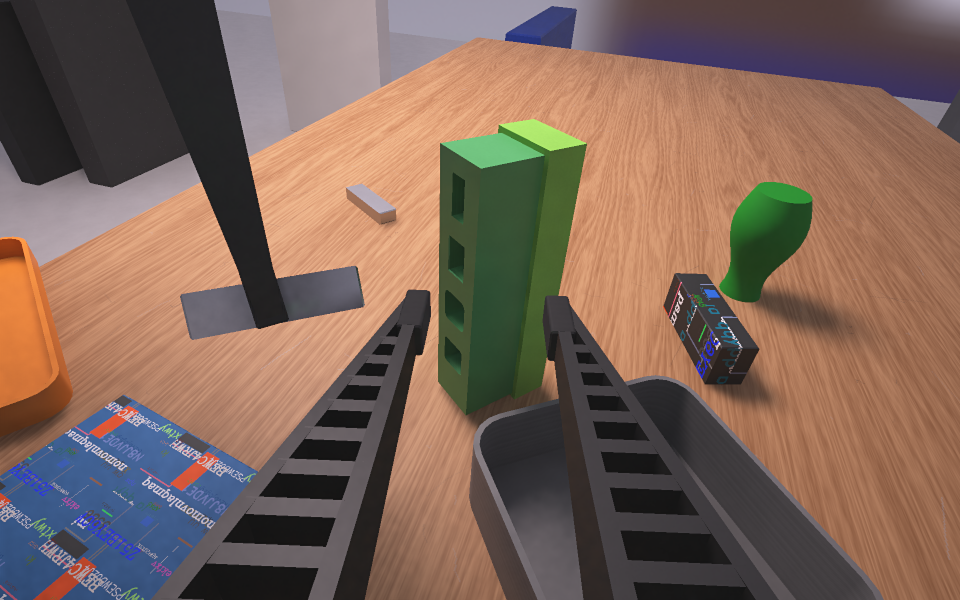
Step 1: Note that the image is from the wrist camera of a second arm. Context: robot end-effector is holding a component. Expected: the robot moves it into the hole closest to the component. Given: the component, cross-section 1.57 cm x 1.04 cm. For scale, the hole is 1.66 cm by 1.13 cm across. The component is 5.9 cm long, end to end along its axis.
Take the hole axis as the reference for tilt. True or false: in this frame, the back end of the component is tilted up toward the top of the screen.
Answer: True

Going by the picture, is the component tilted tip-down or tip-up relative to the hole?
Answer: tip-down

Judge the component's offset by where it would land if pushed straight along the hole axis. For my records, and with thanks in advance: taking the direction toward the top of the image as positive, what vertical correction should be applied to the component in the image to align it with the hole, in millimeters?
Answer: -0.9 mm

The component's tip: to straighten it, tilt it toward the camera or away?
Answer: Away, by 11°.

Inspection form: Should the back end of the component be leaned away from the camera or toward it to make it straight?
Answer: The back end should be leaned 11° toward the camera.
